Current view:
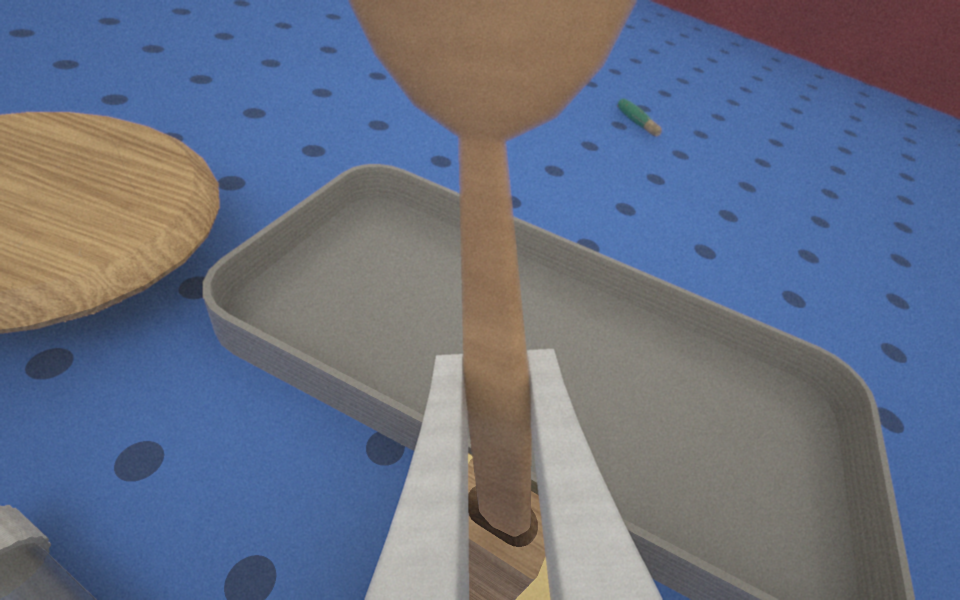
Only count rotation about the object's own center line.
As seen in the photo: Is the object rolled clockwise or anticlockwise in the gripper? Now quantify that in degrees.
Clockwise, 29 degrees

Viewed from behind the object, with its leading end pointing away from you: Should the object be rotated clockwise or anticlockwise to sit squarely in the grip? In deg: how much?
Anticlockwise, 29 degrees
